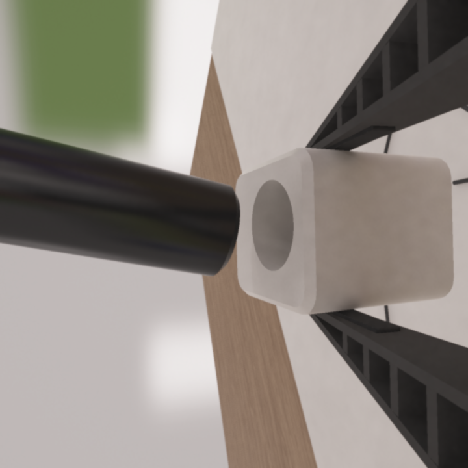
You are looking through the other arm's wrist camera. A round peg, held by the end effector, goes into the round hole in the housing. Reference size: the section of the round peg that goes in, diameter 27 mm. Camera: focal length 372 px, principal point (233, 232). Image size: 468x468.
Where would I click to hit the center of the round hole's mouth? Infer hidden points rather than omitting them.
(270, 225)

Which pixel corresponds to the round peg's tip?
(224, 231)

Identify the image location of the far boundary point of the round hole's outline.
(251, 226)

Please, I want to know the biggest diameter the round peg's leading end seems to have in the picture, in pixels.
78

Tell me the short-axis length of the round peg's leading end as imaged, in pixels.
25

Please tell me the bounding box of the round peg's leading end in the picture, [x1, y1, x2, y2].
[211, 193, 240, 270]

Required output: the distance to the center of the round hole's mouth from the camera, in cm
11.2 cm

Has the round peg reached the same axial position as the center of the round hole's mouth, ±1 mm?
No

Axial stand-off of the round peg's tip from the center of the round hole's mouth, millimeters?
13.8 mm

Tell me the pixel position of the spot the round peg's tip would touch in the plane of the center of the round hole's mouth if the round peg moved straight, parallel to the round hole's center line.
(266, 230)

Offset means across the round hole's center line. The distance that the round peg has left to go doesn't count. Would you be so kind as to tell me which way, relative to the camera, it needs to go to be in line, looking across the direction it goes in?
Toward the camera

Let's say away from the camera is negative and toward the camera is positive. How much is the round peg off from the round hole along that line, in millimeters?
-2.5 mm

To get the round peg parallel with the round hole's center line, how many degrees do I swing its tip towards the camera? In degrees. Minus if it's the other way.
-1

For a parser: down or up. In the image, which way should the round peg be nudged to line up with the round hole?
up

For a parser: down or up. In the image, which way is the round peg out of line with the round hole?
down

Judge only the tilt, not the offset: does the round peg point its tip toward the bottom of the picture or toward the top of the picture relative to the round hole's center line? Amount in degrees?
12 degrees down

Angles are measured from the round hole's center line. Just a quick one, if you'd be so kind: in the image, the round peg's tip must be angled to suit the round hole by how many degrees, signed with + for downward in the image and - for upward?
-12°
